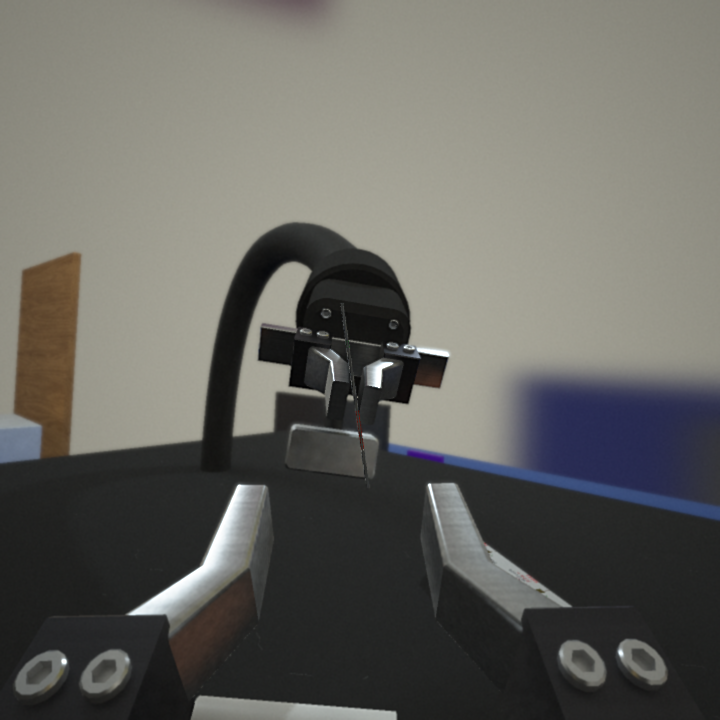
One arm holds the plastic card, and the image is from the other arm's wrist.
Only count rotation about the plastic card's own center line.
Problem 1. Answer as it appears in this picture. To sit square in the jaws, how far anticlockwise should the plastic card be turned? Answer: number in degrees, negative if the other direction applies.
-16.3
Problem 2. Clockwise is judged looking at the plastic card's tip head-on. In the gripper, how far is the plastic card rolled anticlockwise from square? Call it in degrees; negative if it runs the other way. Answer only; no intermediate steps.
16.3
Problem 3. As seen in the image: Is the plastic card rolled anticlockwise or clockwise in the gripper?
anticlockwise
